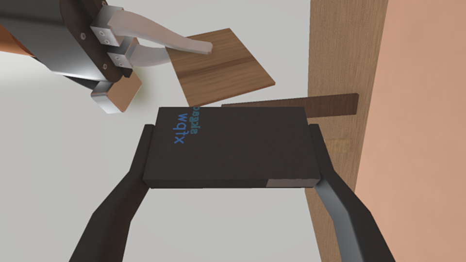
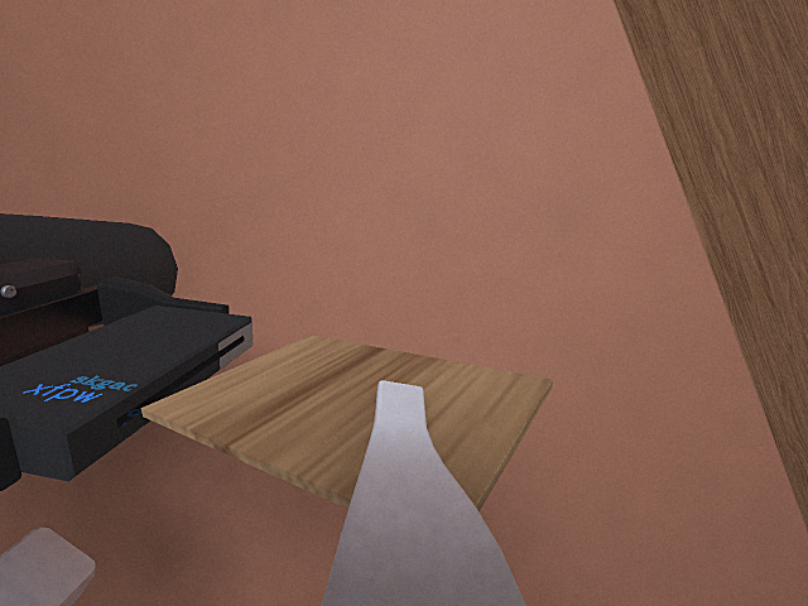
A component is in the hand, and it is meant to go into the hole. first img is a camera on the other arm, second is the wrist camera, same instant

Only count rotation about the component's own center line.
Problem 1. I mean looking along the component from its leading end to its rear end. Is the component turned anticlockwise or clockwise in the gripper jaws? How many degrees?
3.5° clockwise
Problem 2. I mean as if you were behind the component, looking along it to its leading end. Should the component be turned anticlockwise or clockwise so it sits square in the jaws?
clockwise
